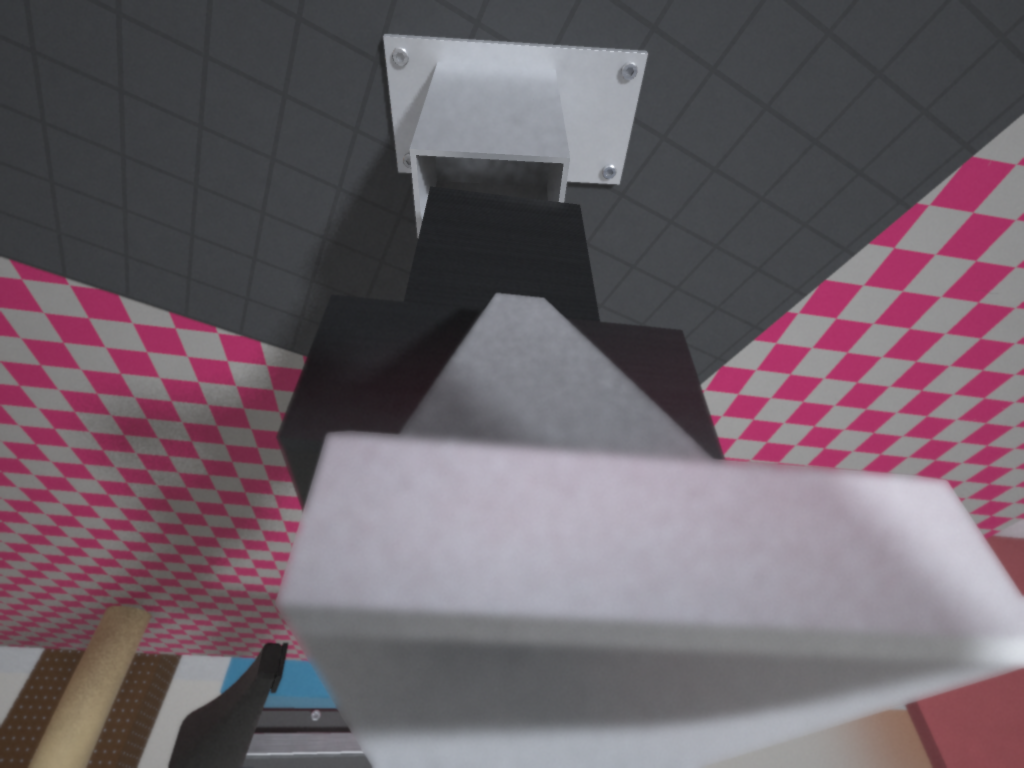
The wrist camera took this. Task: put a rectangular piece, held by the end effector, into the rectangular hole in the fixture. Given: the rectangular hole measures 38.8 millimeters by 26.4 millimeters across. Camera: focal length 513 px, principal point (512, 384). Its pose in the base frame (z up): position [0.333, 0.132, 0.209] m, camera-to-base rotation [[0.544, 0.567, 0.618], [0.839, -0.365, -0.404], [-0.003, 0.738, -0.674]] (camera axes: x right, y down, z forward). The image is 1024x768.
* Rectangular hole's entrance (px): (489, 206)
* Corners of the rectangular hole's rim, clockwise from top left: (415, 155), (563, 163), (552, 250), (423, 243)
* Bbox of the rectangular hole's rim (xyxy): [415, 155, 563, 250]
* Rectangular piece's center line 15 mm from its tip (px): (499, 270)
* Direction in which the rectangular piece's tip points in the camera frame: [0.00, -0.74, 0.67]
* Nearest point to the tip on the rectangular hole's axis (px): (487, 225)
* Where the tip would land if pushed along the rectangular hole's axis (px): (501, 218)
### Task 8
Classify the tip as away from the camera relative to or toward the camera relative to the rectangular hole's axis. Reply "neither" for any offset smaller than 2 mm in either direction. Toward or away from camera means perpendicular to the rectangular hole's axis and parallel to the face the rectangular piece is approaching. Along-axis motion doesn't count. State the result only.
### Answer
Away
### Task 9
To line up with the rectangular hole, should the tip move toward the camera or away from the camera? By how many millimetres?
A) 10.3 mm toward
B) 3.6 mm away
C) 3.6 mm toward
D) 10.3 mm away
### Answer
C
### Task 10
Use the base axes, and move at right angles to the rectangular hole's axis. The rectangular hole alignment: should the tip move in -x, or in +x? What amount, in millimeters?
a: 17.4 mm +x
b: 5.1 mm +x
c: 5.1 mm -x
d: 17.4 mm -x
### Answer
c
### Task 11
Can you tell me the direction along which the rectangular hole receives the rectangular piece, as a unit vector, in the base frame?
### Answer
[0.00, 0.00, -1.00]
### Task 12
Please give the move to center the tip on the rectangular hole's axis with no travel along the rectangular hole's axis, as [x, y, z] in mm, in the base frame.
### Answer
[-5.1, -0.7, 0.0]
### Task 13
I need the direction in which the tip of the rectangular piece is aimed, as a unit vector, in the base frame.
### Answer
[0.00, 0.00, -1.00]
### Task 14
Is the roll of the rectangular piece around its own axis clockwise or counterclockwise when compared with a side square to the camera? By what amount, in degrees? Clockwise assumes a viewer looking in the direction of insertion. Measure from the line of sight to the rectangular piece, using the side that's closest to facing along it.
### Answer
5° clockwise
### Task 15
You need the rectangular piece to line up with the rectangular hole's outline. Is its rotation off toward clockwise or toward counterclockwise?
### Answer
It's off toward clockwise.
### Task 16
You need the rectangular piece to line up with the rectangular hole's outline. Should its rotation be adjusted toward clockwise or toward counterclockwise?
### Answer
It should be adjusted toward counterclockwise.
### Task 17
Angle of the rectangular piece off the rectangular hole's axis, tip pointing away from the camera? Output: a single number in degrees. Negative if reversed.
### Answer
0
